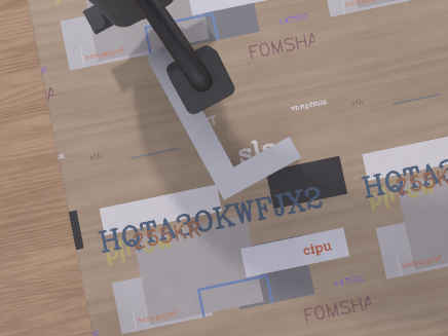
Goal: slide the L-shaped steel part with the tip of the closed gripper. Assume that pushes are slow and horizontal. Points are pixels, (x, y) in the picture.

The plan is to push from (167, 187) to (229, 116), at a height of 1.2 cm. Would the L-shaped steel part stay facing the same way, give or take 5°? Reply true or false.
true
